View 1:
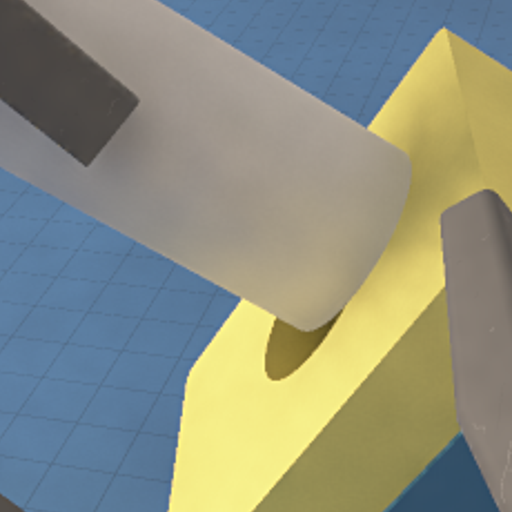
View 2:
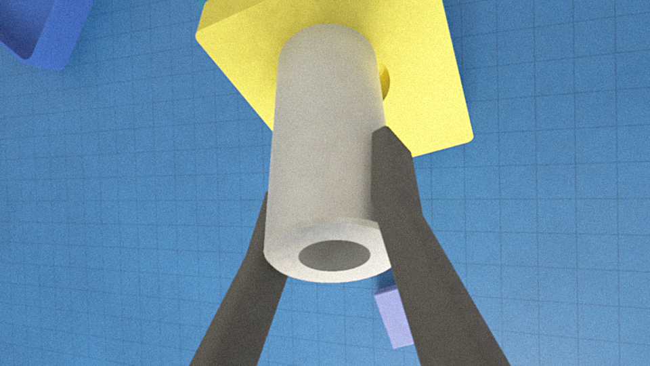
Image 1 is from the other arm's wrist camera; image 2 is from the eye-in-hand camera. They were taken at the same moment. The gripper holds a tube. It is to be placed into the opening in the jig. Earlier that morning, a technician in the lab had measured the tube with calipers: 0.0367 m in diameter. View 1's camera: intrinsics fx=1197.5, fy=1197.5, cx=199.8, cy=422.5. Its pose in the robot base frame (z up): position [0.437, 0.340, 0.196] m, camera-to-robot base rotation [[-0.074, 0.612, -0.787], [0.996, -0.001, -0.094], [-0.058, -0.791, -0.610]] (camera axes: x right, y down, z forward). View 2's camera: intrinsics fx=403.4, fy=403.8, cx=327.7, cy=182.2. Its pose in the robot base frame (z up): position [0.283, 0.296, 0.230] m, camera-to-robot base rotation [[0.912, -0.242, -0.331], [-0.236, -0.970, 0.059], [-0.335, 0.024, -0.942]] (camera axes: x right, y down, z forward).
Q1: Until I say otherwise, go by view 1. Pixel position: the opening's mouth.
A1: [317, 292]
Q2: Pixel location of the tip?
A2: [349, 241]
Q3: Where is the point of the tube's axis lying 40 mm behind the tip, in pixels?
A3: [158, 131]
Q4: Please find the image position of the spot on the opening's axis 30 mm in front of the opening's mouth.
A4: [177, 214]
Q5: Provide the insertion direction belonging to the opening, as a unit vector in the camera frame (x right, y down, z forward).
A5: [0.86, 0.44, 0.26]
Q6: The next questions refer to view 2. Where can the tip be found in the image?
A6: [327, 68]
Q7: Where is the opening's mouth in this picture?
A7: [343, 86]
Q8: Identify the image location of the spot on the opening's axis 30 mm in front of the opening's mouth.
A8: [345, 145]
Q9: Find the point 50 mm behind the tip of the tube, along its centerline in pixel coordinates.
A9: [331, 176]
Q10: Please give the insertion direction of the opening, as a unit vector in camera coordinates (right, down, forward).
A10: [-0.01, -0.82, 0.57]
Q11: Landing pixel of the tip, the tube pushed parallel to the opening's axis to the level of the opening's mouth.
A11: [327, 67]
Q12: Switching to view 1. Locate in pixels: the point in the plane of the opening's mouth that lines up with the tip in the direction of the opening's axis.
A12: [352, 242]
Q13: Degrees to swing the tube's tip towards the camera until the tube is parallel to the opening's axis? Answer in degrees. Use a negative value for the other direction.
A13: 1
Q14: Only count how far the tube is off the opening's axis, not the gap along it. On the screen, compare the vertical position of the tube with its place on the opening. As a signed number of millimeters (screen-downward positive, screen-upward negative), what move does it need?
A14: +11 mm
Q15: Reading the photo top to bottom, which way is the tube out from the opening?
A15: Toward the top
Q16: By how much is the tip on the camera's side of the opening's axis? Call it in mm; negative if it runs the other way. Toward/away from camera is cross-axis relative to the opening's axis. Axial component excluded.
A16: 3
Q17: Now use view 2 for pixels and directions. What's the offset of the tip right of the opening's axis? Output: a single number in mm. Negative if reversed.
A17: -6
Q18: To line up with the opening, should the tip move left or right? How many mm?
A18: right, 6 mm
